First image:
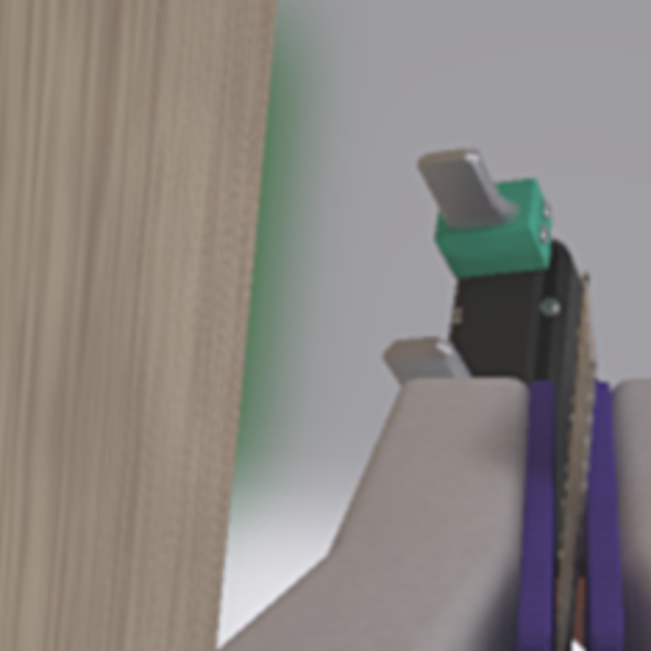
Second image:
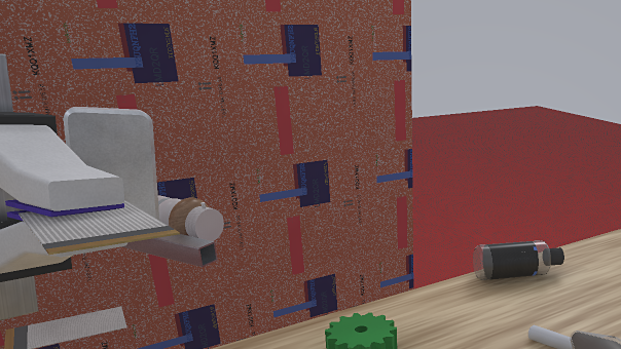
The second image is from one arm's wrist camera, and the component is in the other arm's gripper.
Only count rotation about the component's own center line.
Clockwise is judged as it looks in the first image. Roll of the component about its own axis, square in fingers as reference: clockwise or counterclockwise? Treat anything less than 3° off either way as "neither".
clockwise
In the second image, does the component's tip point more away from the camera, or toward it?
toward
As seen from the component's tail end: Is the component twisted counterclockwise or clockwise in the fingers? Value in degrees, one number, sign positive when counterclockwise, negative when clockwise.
-4.6
